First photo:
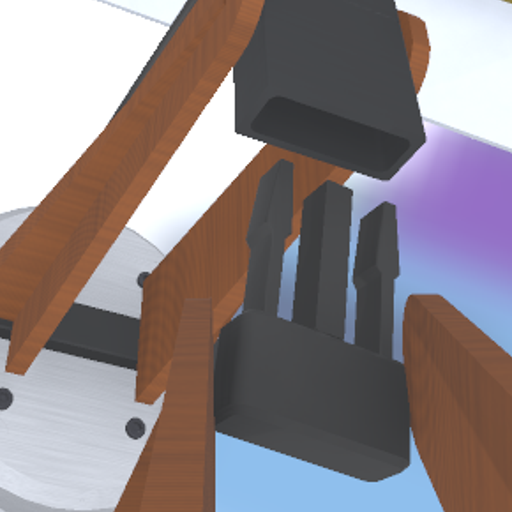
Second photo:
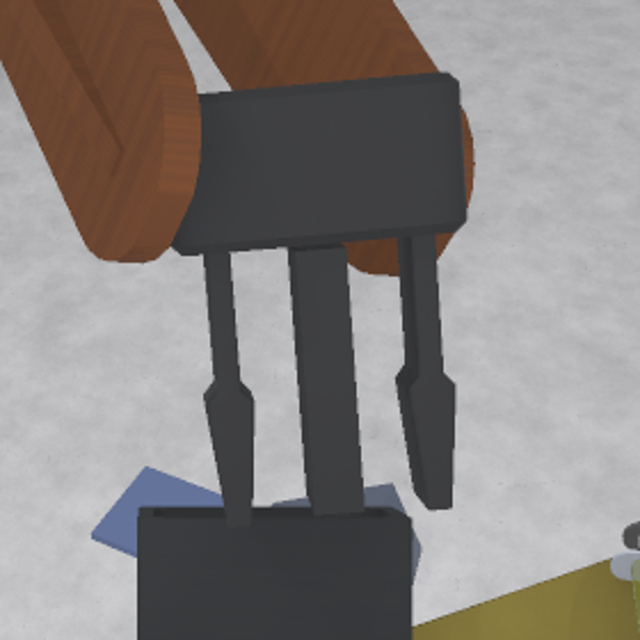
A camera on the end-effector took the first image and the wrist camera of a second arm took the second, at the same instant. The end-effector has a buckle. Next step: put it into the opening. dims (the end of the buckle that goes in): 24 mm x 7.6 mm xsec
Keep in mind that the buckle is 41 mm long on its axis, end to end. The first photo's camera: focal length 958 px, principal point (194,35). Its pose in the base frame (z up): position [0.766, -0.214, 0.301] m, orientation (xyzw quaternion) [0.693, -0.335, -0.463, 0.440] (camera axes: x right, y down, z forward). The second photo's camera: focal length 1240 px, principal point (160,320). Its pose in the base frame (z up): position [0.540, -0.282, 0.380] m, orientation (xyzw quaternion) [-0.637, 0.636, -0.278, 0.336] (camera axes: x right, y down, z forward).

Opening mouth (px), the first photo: (331,135)
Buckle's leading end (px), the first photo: (327,192)
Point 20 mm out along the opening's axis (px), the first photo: (345,241)
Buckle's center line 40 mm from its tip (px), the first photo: (308,441)
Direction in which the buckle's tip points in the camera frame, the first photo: [0.16, -0.74, 0.66]
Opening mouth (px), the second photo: (270,512)
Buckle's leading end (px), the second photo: (335,507)
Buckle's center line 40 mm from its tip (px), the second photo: (304,98)
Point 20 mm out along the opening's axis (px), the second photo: (269,326)
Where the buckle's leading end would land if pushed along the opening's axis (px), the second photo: (335,524)
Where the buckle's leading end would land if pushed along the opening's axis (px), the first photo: (326,184)
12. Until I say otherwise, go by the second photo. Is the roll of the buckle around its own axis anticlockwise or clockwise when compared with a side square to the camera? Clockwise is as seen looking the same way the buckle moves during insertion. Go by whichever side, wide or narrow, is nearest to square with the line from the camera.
Anticlockwise
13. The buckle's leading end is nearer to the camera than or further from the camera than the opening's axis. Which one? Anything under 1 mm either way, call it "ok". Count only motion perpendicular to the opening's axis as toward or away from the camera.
Nearer
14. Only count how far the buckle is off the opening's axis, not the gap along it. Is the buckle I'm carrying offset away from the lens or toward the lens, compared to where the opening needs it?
It's offset toward the lens.
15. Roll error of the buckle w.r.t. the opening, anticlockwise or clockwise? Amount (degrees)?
Clockwise, 1°
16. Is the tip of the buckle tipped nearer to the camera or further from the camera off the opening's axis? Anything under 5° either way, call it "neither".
Further
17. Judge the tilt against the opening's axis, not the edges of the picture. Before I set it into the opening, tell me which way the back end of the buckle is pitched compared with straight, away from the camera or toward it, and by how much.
Toward the camera by 10°
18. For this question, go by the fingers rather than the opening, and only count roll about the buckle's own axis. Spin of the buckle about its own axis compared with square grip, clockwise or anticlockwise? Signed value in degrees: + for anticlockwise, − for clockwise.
-27
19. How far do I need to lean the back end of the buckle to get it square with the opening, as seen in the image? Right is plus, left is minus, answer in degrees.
4°
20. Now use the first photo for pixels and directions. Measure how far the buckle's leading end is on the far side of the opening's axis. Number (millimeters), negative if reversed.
11.9
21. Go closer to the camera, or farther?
Closer.
